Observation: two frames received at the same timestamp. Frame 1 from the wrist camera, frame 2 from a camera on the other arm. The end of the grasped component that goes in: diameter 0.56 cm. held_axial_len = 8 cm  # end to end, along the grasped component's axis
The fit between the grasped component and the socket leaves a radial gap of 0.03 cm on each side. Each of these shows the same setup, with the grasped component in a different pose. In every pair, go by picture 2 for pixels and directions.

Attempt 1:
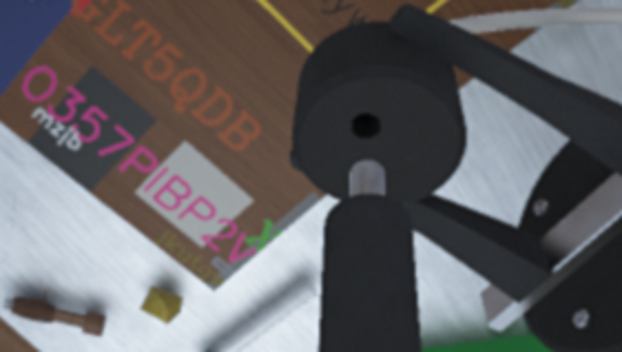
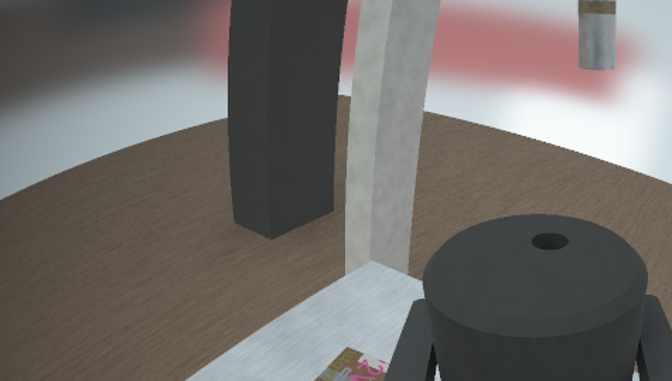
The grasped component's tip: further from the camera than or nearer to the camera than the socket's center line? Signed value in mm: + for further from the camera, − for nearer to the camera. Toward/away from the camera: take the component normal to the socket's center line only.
5.6
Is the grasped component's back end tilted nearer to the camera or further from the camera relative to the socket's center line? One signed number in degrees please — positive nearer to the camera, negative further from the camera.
0
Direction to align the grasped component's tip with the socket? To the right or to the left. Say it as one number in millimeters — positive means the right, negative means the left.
-7.0
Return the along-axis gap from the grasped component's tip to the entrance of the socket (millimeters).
28.0

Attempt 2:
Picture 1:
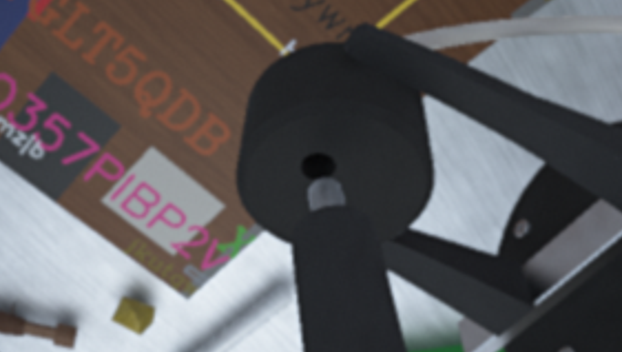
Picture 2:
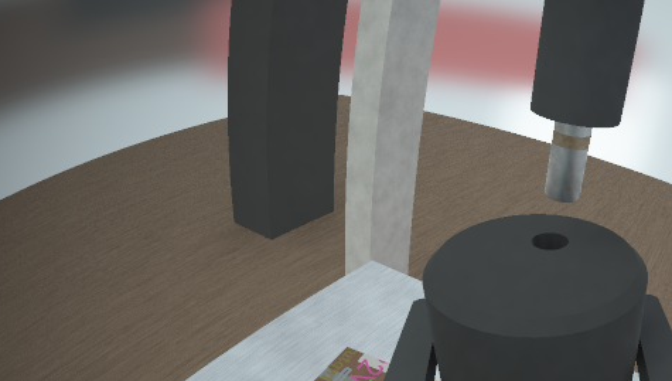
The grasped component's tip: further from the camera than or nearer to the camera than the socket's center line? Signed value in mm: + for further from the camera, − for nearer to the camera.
-0.3
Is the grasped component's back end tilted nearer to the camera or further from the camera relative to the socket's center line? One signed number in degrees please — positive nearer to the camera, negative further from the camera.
2
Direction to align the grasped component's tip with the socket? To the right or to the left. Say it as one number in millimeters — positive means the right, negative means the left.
-1.9
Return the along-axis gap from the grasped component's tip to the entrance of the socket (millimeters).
8.4
